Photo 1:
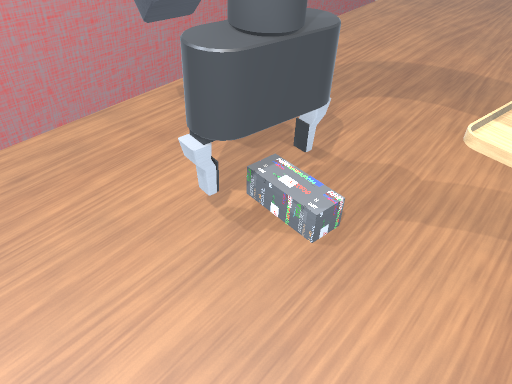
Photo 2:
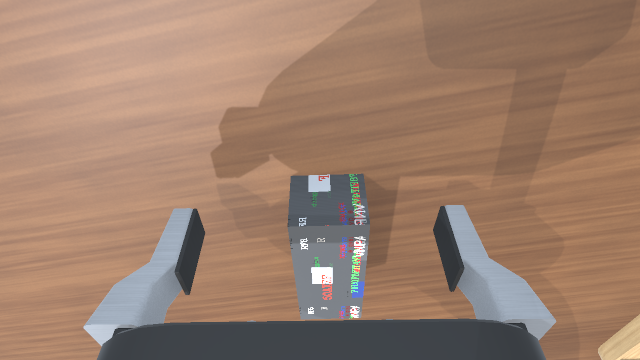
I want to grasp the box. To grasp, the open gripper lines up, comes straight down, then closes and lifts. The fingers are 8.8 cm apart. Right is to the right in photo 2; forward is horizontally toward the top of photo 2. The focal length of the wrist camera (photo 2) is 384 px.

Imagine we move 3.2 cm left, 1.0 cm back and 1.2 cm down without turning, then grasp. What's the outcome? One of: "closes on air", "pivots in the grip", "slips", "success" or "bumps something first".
bumps something first
